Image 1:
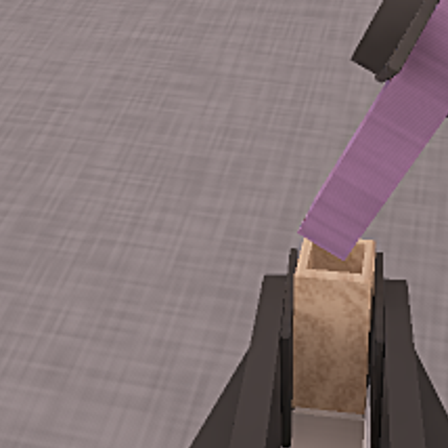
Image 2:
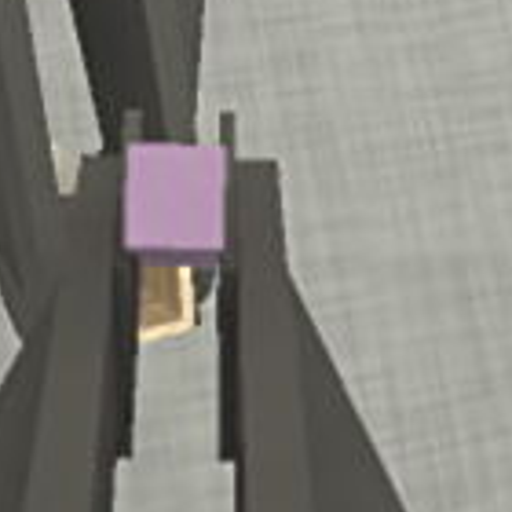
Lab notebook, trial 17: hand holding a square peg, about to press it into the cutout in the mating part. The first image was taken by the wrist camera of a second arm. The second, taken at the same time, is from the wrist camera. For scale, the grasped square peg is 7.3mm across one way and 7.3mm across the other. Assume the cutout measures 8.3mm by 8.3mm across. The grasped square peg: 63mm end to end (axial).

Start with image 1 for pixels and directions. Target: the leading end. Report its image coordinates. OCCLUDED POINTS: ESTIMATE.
(329, 227)
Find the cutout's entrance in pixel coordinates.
(336, 255)
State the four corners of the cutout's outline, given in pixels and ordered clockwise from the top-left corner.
(313, 238), (365, 243), (361, 274), (306, 268)
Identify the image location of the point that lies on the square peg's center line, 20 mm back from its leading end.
(386, 140)
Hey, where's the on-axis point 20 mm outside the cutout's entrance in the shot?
(340, 135)
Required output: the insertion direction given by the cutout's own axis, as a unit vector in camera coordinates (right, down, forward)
[-0.02, 0.96, 0.29]
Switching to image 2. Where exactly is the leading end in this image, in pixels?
(181, 232)
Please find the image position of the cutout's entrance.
(149, 293)
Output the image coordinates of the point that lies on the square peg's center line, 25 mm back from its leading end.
(179, 221)
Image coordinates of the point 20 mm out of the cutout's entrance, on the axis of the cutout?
(224, 353)
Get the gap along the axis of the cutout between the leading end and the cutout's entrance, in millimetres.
10.9
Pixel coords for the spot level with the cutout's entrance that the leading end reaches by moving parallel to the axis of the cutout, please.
(143, 206)
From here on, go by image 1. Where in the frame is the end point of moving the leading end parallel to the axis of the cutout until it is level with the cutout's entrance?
(327, 295)
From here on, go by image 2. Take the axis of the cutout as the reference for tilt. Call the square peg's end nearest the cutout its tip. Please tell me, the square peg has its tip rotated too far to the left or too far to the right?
Too far to the right.
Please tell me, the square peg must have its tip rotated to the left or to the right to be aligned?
To the left.
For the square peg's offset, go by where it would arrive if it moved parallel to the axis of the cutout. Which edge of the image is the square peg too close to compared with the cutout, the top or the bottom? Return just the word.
top
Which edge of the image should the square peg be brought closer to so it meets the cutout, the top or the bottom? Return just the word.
bottom
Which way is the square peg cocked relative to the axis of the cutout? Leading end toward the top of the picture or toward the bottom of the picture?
down
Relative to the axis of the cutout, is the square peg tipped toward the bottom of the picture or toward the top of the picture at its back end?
up
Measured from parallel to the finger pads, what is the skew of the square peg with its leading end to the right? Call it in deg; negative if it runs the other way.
0
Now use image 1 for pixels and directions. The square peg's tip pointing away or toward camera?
away
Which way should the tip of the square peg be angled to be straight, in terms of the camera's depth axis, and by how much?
Toward the camera, 25°
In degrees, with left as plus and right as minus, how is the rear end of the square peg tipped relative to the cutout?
-20°
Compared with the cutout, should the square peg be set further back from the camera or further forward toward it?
Further back
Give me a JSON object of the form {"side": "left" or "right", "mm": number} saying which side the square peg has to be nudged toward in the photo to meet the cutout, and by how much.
{"side": "right", "mm": 1.1}
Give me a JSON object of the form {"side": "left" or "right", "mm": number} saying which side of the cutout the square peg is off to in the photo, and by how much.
{"side": "left", "mm": 1.1}
